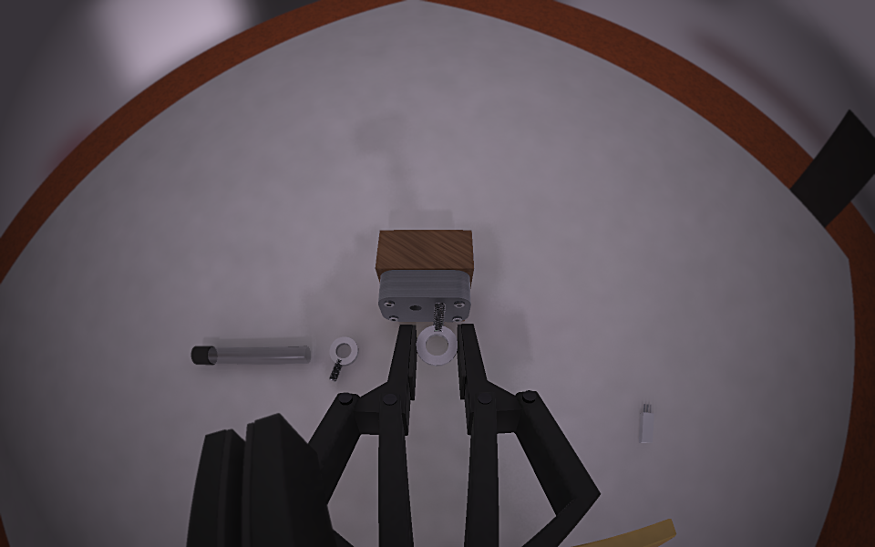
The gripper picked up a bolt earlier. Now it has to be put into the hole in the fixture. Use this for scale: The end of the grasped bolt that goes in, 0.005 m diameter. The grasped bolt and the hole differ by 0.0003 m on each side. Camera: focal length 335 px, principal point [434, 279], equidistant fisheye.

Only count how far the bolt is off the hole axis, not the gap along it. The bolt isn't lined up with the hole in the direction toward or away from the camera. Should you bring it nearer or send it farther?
Farther

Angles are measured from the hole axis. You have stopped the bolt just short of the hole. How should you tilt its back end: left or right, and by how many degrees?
Right, 4°

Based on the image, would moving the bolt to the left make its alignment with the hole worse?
No

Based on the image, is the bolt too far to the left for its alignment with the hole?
No

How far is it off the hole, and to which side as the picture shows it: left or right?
11.1 mm to the right
